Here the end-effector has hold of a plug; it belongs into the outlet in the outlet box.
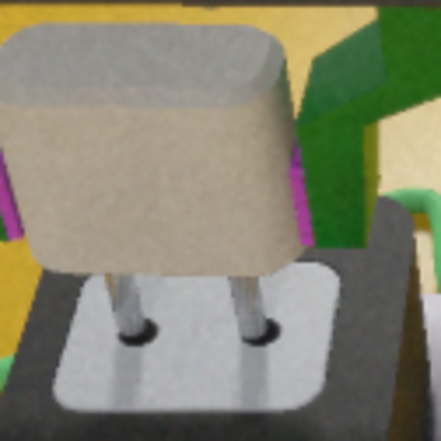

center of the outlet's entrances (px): x=199, y=332
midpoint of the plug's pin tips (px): x=192, y=329
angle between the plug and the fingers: 1 degree
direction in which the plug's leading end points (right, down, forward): [0.05, 0.74, 0.67]
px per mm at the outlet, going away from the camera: 4.4
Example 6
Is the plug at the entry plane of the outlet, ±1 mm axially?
yes
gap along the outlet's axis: 0.2 mm
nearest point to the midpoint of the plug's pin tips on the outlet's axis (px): x=199, y=331
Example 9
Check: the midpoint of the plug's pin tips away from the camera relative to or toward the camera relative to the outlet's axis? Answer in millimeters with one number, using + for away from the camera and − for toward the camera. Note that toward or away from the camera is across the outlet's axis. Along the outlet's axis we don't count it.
0.8
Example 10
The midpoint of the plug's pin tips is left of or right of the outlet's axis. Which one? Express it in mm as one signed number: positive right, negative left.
-0.9
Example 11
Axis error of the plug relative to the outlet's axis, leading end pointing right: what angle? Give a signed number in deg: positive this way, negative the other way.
0
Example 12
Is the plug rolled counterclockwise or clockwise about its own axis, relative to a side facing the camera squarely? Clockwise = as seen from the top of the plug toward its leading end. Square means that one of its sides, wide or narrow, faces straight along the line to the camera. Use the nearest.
clockwise
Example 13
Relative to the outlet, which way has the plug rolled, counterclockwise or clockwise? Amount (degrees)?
clockwise, 2 degrees
